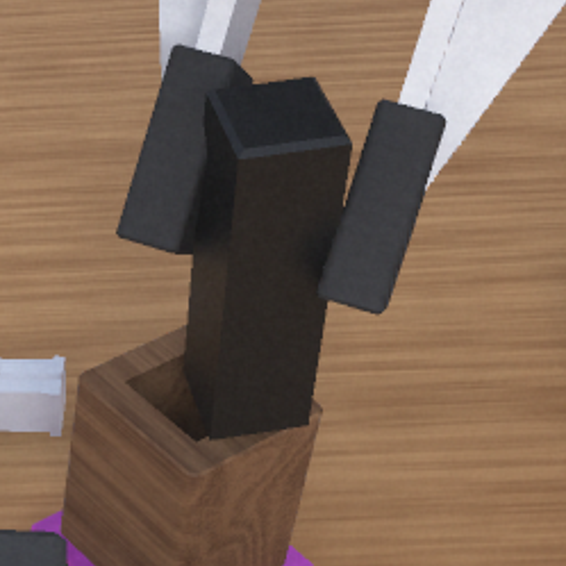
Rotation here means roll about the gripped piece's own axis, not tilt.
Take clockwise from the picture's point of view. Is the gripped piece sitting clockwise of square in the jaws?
no
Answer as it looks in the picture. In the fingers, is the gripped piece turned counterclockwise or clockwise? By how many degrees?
counterclockwise, 32°
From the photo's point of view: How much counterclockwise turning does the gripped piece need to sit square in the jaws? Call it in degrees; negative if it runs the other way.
-32
